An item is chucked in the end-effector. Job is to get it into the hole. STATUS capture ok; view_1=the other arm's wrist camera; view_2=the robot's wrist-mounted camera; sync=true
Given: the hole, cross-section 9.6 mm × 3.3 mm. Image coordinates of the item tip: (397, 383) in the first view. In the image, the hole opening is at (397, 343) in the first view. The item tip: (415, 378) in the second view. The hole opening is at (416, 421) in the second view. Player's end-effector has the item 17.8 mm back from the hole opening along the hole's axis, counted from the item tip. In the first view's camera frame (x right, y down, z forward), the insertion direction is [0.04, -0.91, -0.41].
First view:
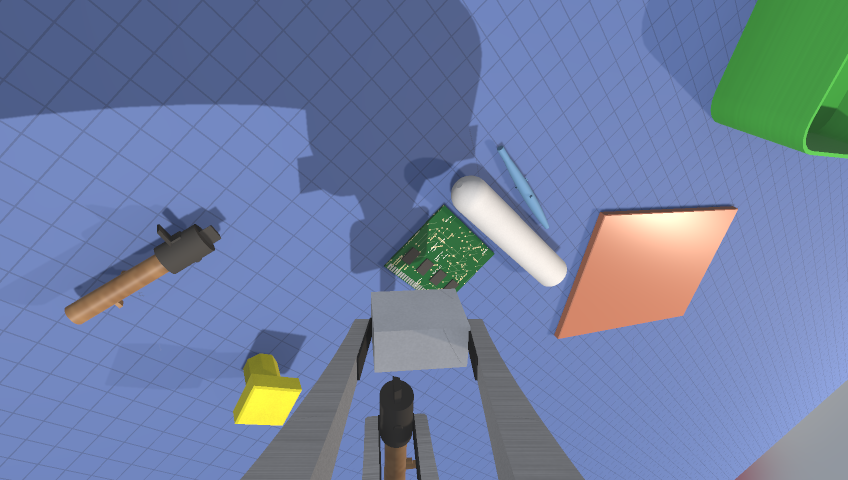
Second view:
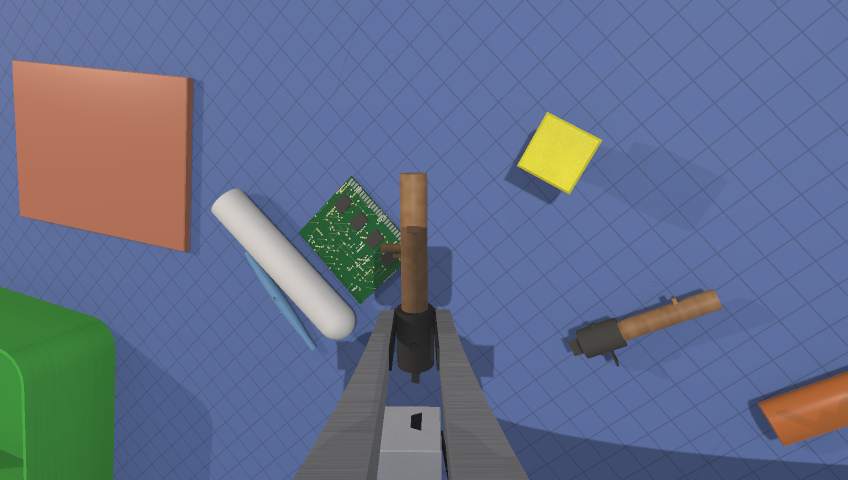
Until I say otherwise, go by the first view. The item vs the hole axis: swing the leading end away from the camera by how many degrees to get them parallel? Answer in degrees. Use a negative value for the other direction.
5
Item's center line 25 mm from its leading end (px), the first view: (395, 429)
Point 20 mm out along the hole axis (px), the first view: (396, 388)
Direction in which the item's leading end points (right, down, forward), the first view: [0.04, -0.87, -0.49]
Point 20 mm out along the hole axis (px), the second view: (415, 372)
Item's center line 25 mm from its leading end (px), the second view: (414, 310)
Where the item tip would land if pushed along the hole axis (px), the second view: (416, 421)
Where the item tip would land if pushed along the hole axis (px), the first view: (397, 343)
